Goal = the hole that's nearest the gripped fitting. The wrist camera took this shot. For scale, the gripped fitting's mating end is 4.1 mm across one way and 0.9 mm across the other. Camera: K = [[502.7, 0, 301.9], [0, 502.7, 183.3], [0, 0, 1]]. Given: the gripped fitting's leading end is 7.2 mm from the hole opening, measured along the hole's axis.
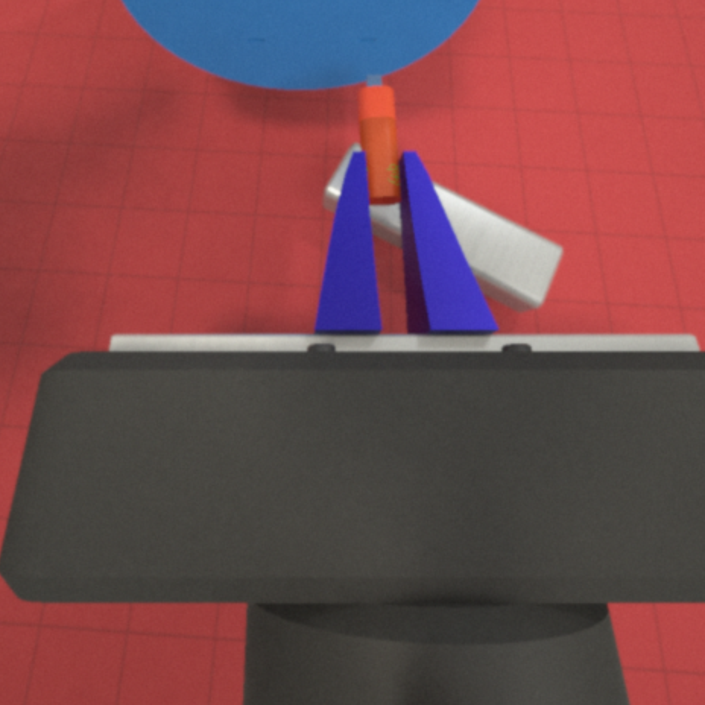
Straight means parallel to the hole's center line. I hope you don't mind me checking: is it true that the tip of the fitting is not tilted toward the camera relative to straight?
No
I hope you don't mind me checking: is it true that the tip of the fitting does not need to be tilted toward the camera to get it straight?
Yes
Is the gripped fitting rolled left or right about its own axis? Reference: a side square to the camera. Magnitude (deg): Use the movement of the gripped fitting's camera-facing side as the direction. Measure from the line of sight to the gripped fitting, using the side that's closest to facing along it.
Hard to tell from this view: probably between 27° left and 11° right. I'd look again from closer, or from another side.
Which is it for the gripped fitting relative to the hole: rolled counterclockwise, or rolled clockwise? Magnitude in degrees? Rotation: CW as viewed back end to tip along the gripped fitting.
Hard to tell from this view: probably between 7° clockwise and 31° counterclockwise. A closer look or another angle would help.
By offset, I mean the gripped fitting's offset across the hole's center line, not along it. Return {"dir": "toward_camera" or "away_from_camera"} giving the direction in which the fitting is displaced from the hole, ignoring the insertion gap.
{"dir": "away_from_camera"}
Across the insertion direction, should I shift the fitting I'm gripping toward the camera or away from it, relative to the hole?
I should shift it toward the camera.
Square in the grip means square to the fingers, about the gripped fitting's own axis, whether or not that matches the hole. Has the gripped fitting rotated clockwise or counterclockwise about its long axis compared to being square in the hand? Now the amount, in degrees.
Hard to tell from this view: probably between 12° clockwise and 26° counterclockwise. A closer look or another angle would help.
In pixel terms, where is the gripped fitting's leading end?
(373, 75)
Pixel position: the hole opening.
(367, 40)
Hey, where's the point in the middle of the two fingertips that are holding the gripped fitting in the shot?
(380, 160)
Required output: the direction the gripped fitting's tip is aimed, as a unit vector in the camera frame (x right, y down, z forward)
[-0.02, -0.95, 0.31]
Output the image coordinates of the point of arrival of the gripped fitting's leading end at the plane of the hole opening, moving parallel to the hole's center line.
(372, 53)
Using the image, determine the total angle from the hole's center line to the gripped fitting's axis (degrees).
3
